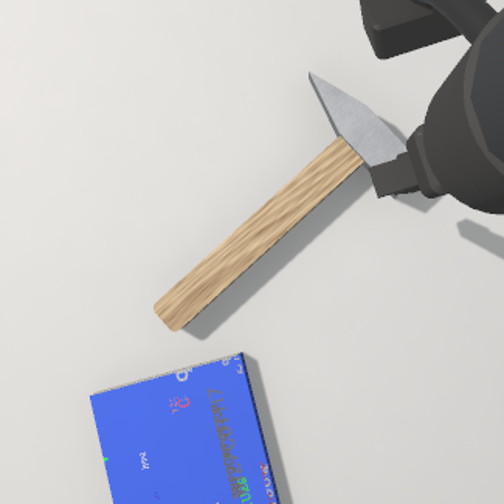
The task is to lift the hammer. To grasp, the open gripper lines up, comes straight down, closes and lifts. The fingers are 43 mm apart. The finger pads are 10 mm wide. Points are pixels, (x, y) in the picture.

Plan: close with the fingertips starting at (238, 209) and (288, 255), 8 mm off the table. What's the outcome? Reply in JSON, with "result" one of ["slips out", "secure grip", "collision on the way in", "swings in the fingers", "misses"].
{"result": "swings in the fingers"}
